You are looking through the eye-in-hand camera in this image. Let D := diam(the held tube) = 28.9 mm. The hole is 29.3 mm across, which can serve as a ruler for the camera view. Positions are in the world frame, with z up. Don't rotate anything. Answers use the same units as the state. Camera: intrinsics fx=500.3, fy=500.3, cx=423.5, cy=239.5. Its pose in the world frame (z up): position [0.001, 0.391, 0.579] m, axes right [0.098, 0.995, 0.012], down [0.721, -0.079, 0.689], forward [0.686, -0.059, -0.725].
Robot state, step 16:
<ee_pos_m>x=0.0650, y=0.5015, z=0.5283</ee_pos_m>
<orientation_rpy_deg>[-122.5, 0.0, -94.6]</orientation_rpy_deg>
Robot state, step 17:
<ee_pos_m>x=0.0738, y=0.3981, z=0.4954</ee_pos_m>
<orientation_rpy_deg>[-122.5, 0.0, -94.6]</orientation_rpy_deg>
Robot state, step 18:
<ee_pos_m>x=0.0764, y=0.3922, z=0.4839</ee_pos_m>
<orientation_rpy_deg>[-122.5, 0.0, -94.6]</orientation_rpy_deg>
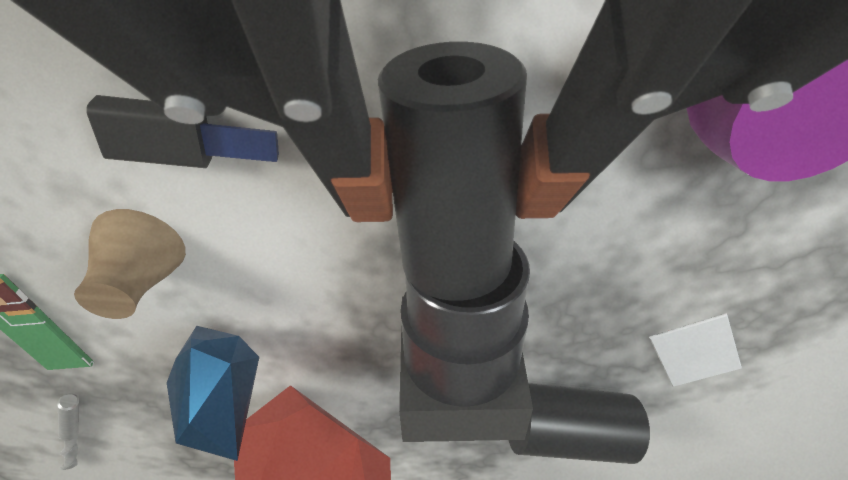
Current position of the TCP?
x=0.0764, y=0.3922, z=0.4839
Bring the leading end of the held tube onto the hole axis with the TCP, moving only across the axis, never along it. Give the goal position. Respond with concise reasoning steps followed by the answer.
Now at x=0.0764, y=0.3922, z=0.4839
Move by x=0.0002, y=0.0027, z=0.0014
x: 0.0764 + 0.0002 = 0.0766
y: 0.3922 + 0.0027 = 0.3949
z: 0.4839 + 0.0014 = 0.4853
Final answer: x=0.0766, y=0.3949, z=0.4853
